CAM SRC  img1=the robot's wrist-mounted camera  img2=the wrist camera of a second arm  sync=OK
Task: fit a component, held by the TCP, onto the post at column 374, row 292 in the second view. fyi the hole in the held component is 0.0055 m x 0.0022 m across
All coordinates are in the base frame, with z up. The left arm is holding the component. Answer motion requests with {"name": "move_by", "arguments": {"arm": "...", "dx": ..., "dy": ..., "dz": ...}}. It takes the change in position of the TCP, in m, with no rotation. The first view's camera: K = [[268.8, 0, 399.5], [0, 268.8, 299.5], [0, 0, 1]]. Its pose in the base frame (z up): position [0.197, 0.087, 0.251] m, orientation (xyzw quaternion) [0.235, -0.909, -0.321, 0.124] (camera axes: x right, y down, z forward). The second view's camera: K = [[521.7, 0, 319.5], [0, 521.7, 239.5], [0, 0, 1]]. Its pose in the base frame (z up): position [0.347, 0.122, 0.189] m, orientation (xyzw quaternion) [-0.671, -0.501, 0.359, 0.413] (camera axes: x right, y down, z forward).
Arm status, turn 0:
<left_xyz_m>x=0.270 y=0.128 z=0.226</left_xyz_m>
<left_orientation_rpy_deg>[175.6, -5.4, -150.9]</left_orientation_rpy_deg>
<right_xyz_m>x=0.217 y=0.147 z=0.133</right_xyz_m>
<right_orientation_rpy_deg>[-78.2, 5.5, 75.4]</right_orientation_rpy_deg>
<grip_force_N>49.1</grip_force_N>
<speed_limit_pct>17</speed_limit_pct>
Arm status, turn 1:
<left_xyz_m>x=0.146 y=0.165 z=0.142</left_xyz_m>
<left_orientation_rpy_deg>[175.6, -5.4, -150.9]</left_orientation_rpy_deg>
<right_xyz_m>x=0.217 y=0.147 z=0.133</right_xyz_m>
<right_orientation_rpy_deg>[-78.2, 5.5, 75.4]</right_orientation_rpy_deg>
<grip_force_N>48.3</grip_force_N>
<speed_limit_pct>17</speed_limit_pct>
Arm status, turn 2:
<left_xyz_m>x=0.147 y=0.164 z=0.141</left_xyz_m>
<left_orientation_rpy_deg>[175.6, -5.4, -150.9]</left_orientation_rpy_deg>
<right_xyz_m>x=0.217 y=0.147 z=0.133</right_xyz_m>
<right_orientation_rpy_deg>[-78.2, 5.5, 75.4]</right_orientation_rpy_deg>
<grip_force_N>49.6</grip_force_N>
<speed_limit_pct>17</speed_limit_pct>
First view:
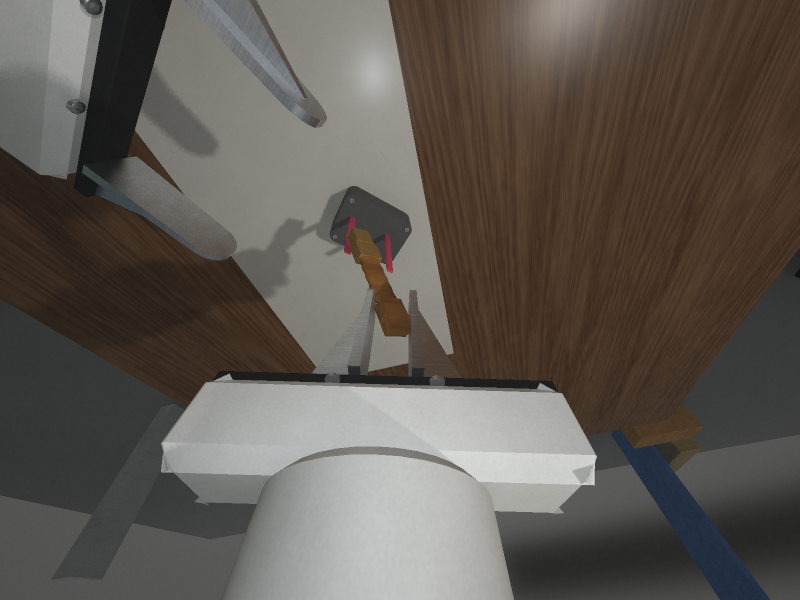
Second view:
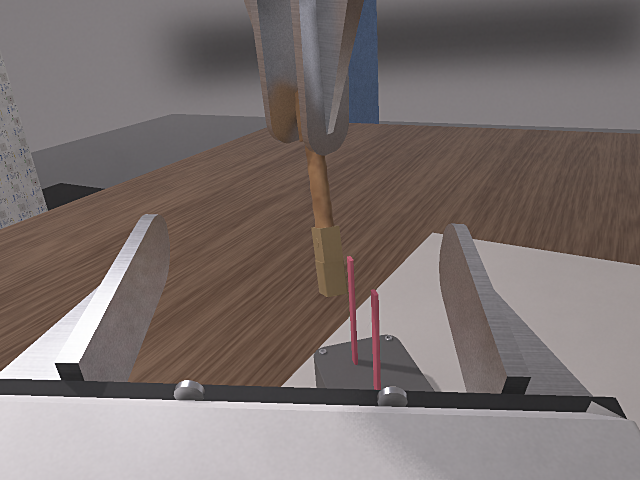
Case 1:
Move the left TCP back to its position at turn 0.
{"name": "move_by", "arguments": {"arm": "left", "dx": 0.123, "dy": -0.036, "dz": 0.085}}
